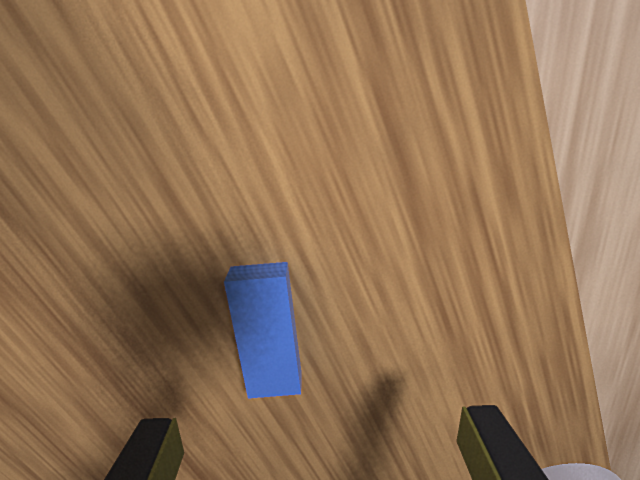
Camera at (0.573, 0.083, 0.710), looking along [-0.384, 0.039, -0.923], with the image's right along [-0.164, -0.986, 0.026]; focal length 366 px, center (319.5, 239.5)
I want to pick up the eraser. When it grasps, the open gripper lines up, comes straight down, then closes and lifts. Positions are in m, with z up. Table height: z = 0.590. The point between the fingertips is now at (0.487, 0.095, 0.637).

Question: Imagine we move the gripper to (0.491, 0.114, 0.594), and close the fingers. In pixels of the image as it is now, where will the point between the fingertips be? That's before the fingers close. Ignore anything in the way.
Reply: (266, 332)

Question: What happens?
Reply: It's held firmly, and lifts cleanly.

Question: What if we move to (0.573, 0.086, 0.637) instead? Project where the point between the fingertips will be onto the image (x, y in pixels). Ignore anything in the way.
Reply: (293, 93)

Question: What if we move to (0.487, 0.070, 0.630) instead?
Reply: (405, 396)
